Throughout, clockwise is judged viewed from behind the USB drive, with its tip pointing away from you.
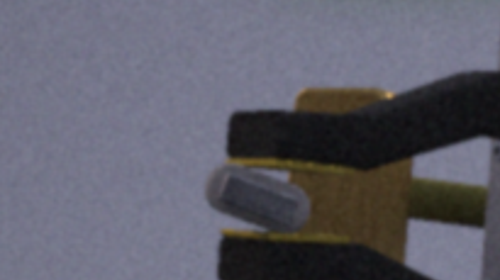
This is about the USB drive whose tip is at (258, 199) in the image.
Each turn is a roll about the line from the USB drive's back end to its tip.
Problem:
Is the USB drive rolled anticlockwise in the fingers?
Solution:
yes
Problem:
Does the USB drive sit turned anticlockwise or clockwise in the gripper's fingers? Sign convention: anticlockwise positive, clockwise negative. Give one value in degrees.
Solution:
16.7
